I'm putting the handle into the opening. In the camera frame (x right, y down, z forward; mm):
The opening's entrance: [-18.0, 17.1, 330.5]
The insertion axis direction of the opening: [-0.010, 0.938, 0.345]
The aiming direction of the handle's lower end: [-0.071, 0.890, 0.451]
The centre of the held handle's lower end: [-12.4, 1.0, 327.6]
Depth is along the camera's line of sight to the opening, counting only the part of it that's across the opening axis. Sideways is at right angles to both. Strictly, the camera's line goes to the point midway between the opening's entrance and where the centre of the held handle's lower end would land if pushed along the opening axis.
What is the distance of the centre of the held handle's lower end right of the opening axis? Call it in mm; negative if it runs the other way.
5.6
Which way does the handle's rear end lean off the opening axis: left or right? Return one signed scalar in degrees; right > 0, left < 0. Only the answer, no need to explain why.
3
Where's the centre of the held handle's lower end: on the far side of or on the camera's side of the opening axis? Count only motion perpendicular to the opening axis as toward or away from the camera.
far side
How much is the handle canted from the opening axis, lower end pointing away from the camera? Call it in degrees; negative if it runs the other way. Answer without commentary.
7
